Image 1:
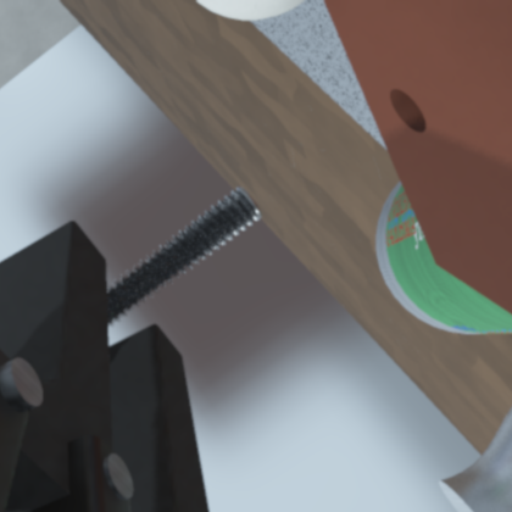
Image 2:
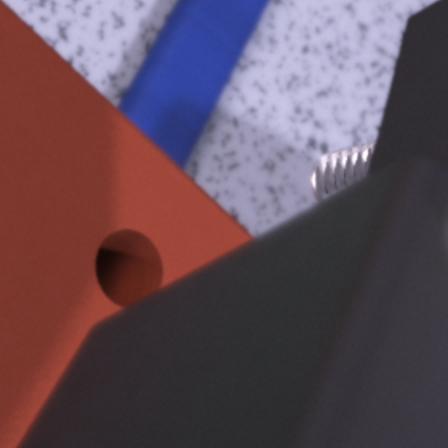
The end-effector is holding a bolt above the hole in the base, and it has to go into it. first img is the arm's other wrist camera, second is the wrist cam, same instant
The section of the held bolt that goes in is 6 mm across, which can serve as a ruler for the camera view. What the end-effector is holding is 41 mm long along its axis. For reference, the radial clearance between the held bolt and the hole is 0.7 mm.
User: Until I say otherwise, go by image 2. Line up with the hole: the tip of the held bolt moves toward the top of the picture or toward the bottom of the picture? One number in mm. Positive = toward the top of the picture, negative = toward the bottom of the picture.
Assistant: -2.7
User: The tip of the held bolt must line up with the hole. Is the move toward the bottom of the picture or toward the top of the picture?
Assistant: down
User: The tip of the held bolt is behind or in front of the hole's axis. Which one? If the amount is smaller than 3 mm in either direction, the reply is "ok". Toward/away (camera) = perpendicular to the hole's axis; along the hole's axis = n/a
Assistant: behind
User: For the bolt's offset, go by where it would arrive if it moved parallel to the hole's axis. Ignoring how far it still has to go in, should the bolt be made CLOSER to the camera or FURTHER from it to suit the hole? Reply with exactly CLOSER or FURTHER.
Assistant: CLOSER
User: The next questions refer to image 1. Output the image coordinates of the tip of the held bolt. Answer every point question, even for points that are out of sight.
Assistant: (250,201)
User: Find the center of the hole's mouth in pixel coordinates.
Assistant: (407,110)
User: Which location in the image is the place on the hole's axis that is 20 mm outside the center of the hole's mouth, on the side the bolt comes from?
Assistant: (291,197)
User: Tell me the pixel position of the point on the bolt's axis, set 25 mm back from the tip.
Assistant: (115,301)
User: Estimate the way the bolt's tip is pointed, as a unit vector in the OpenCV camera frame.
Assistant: [0.80, -0.59, -0.08]
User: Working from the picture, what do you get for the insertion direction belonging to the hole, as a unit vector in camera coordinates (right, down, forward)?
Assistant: [0.80, -0.60, -0.10]
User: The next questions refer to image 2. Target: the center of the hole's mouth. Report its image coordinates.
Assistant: (129,268)
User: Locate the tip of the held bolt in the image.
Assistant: (335,185)
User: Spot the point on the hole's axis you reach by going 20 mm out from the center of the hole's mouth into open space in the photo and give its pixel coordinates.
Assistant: (274,233)
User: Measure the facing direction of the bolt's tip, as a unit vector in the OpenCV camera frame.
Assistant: [-0.80, 0.19, 0.57]
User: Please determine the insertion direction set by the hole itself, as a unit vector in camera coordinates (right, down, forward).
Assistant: [-0.80, 0.20, 0.57]
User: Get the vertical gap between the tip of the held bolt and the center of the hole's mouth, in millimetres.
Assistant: 24.3 mm
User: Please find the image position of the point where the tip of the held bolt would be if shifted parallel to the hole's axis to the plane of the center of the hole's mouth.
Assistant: (157,231)
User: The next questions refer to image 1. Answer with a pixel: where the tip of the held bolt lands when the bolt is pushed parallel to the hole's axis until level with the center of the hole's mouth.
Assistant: (386,99)
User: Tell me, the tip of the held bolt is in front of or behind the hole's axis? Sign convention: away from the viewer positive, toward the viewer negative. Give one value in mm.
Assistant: 3.7
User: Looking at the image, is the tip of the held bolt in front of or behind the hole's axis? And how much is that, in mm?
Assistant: behind, 3.7 mm
